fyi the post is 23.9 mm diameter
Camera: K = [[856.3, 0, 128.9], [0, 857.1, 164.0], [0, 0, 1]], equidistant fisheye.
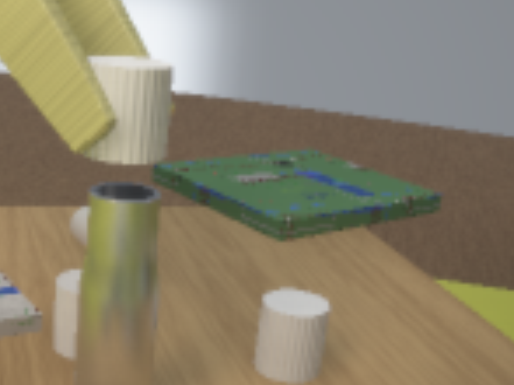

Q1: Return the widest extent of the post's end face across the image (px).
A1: 69 px
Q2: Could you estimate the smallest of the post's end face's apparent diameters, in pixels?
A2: 19 px
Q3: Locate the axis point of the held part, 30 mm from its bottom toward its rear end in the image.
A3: (129, 62)
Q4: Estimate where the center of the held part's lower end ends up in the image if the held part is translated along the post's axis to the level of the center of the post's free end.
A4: (119, 193)
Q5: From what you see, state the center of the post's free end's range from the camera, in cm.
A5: 28.5 cm
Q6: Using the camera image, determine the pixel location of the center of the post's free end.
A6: (125, 191)
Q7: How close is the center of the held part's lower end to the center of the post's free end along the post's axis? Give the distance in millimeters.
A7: 13.6 mm
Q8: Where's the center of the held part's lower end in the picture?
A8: (122, 153)
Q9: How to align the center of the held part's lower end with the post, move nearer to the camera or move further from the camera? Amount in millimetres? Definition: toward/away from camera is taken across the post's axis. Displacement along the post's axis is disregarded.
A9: Can't tell exactly from this view: somewhere between 2.0 mm nearer and 15.0 mm further. I'd look again from closer, or from another side.
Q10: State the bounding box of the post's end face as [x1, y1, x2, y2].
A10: [91, 181, 159, 201]
